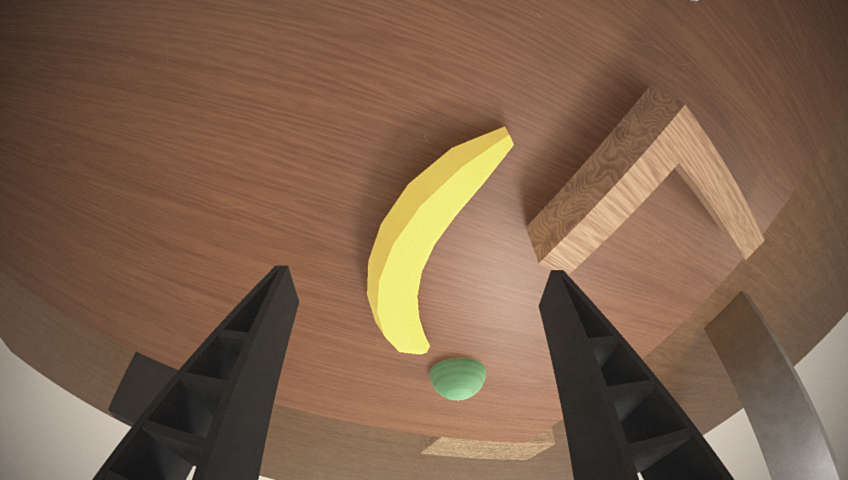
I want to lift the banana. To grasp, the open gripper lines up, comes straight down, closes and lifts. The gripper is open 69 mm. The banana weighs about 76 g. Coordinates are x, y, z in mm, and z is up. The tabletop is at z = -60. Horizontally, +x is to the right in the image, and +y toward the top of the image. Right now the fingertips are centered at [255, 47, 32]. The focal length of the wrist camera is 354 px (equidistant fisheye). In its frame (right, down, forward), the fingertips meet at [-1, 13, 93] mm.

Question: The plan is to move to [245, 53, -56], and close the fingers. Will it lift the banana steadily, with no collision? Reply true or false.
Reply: false
